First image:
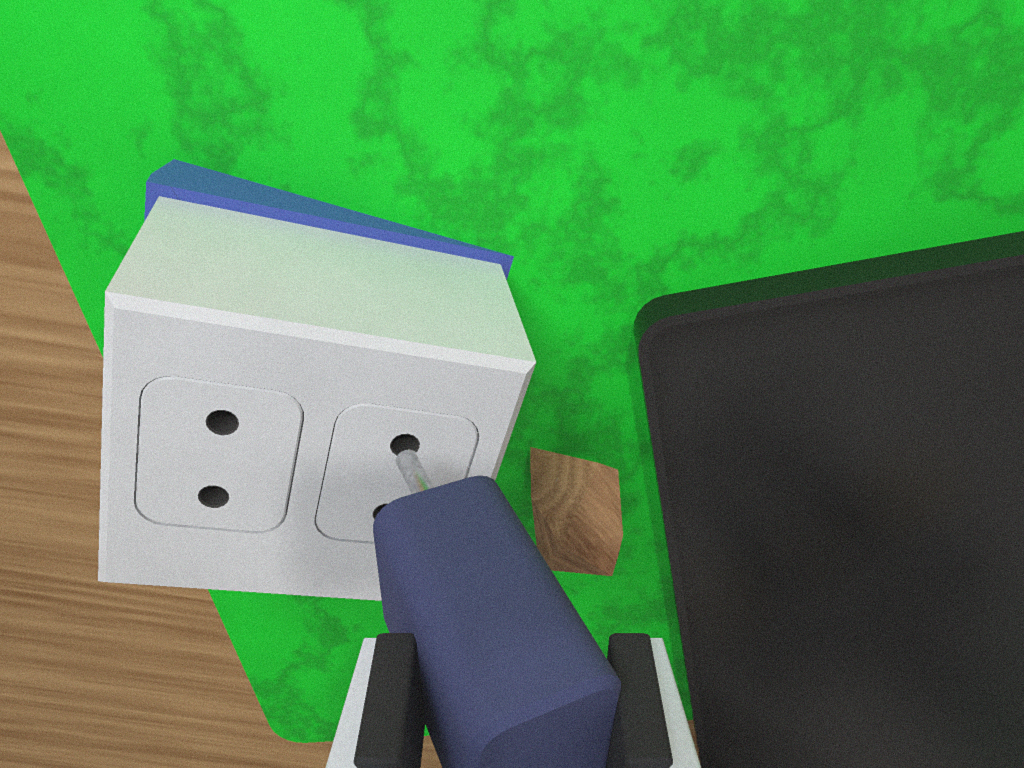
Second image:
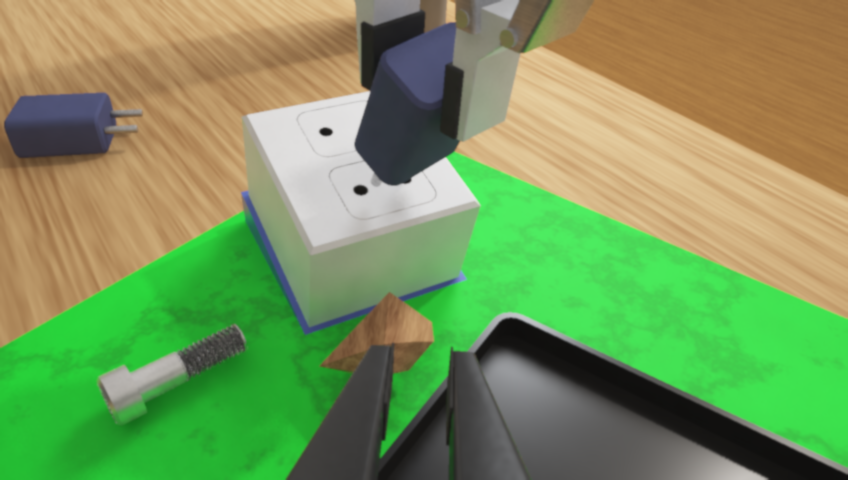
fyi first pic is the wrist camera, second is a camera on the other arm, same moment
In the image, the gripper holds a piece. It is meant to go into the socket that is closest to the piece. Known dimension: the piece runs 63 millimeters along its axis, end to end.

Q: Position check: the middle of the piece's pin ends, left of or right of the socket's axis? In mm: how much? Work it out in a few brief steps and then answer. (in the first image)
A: Tip at [408, 491], socket at [395, 480]
Gap along the axis ≈ 7.3 mm
Pushed straight in, it lands at [406, 468]
Its miss has a component of 11.4 px right
Scale that way ≈ 4.77 px/mm
Offset = 11.4 / 4.77 = 2.4 mm
So: right, 2.4 mm

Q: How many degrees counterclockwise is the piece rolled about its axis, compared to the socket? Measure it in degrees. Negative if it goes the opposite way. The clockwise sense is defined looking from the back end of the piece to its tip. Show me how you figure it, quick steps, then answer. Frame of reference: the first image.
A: Across its tip, its midline runs from [398, 494] to [417, 488]
Matched to the socket, that would run from [398, 492] to [417, 490]
So it's rolled about 16° counterclockwise
So: +16

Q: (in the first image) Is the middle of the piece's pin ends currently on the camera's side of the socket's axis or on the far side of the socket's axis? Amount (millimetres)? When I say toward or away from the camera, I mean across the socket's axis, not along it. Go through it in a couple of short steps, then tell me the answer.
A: The first image: tip at [408, 491], socket at [395, 480]
The second image: tip at [394, 171], socket at [382, 184]
Let g be the gap along the axis, d the offset away from the first image's camera, and s the offset to the right in the first image
s ≈ 2.4 mm
In the first image it looks 2.4 mm out along the axis: 0.64 g + 0.77 d - 0.01 s = 2.4
In the second image it looks 5.5 mm out along the axis: 0.71 g - 0.5 d - 0.49 s = 5.5
Solving: g = 7.3 mm, d = -2.9 mm
So: camera's side, 2.9 mm

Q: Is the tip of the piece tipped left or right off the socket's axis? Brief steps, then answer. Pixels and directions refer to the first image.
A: Tip at [408, 491]
50 mm back along its center line: [509, 696]
If it were straight, that would be at [427, 707]
The difference has a component of 84.3 px right
At about 6.47 px/mm, that's 84.3 / 6.47 = 13.0 mm
Its back end leans asin(13.0 / 50) = 15° that way, so its tip points left
So: left

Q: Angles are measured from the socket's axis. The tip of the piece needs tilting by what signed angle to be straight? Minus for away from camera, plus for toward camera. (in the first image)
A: -3°

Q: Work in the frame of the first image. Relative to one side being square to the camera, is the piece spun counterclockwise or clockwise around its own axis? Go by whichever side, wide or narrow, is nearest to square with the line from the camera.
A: clockwise
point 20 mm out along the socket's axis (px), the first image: [400, 547]
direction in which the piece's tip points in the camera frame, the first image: [-0.42, -0.56, 0.72]
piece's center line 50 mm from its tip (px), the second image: [431, 88]
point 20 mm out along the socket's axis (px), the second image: [388, 146]
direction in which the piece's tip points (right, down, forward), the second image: [-0.27, 0.43, 0.86]
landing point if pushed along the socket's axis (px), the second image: [392, 184]

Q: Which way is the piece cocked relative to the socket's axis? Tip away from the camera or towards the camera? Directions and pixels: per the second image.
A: away
